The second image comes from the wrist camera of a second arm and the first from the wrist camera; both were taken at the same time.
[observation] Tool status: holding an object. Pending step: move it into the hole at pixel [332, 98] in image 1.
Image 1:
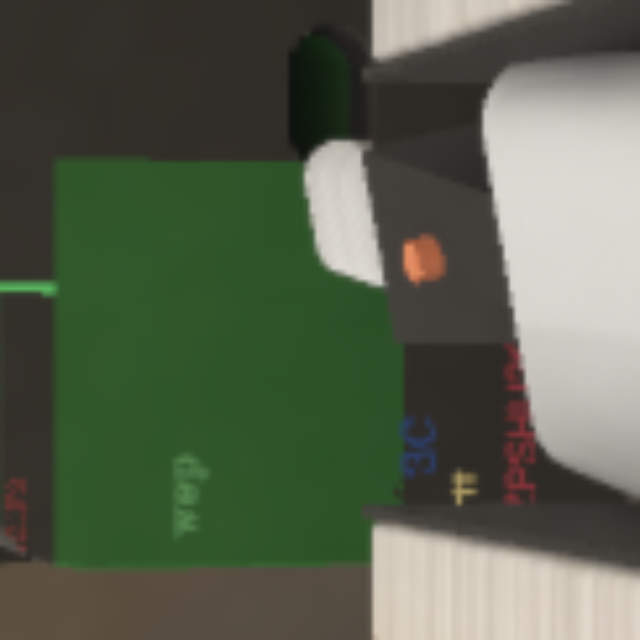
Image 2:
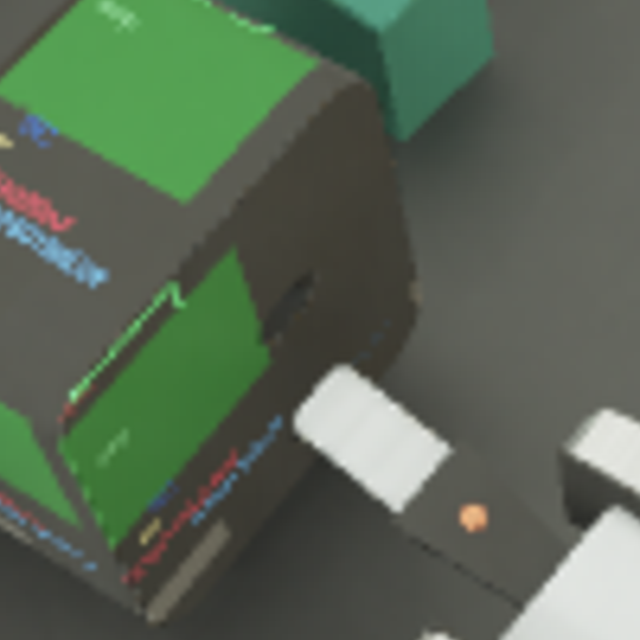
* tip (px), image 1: (342,207)
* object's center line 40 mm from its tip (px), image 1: (614,270)
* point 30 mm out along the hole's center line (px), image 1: (504,45)
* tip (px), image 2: (321,397)
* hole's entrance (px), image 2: (288,309)
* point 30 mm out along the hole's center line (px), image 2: (498,431)
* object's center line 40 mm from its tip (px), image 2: (586,611)
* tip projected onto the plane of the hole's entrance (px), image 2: (237,347)
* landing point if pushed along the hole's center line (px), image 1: (284,217)
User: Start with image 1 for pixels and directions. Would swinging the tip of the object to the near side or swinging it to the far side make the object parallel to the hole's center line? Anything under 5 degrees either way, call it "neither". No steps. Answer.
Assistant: neither
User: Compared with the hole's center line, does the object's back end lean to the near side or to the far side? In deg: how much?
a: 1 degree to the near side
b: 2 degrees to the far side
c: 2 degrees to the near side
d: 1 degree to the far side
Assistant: c
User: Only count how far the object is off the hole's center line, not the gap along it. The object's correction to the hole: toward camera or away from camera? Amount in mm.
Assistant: Away from camera, 5.4 mm.
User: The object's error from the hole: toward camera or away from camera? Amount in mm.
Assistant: Toward camera, 5.4 mm.
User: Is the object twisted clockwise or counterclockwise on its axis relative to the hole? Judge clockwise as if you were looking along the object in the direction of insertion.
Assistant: counterclockwise
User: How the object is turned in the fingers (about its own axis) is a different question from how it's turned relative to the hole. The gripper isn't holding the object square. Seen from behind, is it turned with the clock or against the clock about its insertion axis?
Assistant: It's turned against the clock.
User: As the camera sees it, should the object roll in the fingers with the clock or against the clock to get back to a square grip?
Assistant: with the clock
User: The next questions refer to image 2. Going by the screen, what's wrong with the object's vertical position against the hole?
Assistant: It's low
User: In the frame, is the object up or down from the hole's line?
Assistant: It's down from the line in the frame.
